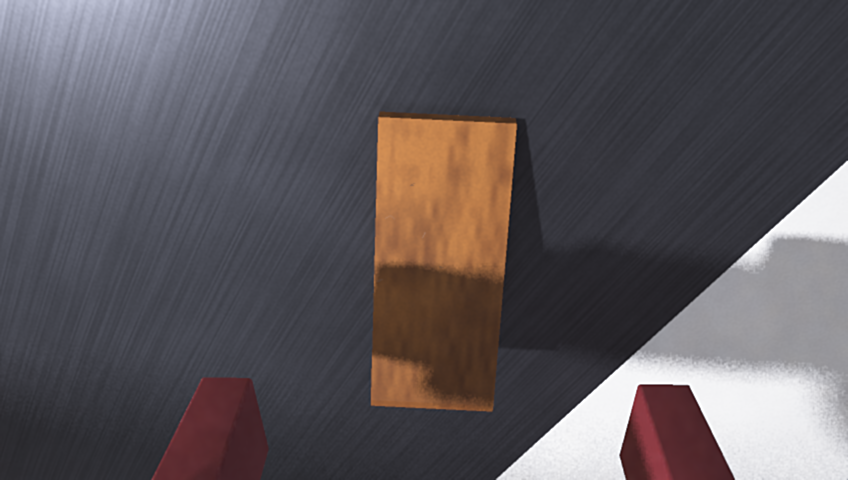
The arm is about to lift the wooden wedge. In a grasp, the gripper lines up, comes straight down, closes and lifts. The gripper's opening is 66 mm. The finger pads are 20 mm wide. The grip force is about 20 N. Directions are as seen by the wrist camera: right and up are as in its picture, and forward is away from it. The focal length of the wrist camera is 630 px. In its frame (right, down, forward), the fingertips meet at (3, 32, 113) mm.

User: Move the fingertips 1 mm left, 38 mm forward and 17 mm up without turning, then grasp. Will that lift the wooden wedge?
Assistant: Yes

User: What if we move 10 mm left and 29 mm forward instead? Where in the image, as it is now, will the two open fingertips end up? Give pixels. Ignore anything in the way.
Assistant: (251, 380) and (542, 384)

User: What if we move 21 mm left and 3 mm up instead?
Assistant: (146, 402) and (510, 408)
